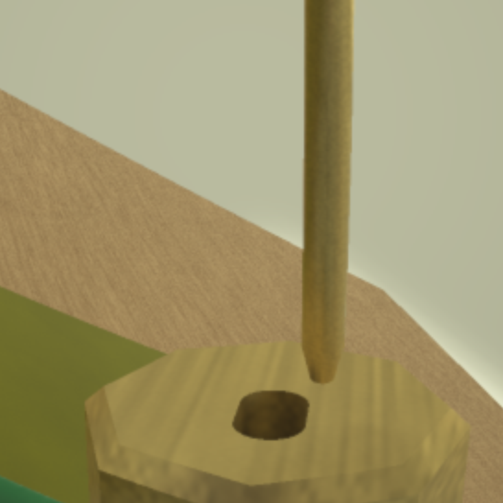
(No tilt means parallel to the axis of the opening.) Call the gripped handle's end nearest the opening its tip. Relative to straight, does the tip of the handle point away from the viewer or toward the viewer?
away

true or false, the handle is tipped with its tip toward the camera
false

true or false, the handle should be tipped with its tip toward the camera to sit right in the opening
true

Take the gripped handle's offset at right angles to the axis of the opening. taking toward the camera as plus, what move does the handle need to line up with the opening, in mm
-1.5 mm

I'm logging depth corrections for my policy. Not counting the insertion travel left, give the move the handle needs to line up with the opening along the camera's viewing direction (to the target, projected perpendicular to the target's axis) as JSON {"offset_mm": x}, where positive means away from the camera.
{"offset_mm": 1.5}

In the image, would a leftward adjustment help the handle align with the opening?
Yes
